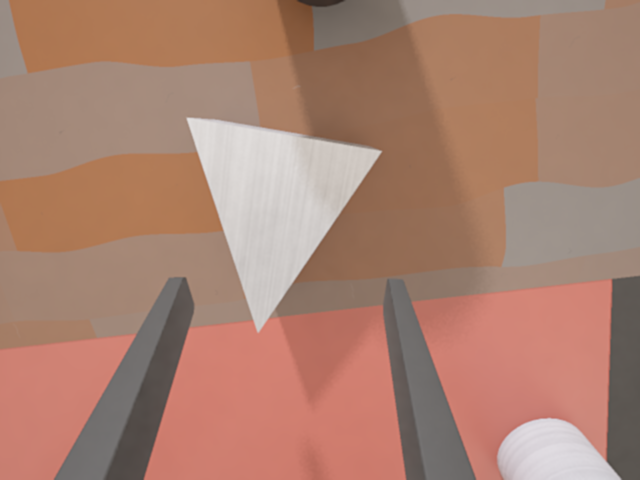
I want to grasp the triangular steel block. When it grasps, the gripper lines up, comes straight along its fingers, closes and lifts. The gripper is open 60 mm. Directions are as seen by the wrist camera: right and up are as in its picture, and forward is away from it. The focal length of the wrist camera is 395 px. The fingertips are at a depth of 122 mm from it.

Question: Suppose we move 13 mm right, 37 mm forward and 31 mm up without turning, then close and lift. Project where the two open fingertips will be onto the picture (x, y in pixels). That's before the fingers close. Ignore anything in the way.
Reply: [252, 201] and [402, 202]

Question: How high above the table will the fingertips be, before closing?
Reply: 26 mm

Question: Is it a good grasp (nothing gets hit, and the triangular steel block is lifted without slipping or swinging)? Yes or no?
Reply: No

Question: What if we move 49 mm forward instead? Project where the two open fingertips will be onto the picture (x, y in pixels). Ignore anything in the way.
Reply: [228, 276] and [367, 277]

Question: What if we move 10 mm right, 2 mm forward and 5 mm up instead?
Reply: [225, 275] and [417, 276]
